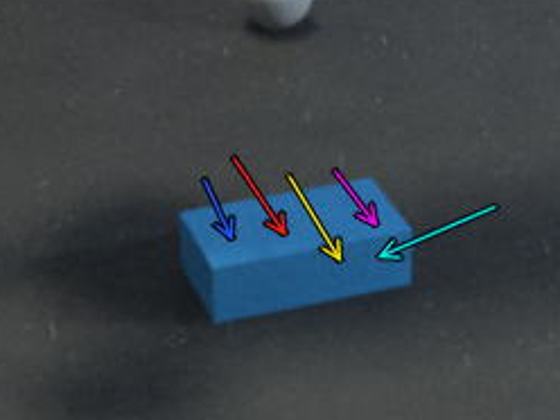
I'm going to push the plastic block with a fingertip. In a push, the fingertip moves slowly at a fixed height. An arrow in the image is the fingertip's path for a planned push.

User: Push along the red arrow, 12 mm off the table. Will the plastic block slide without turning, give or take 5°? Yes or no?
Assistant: Yes
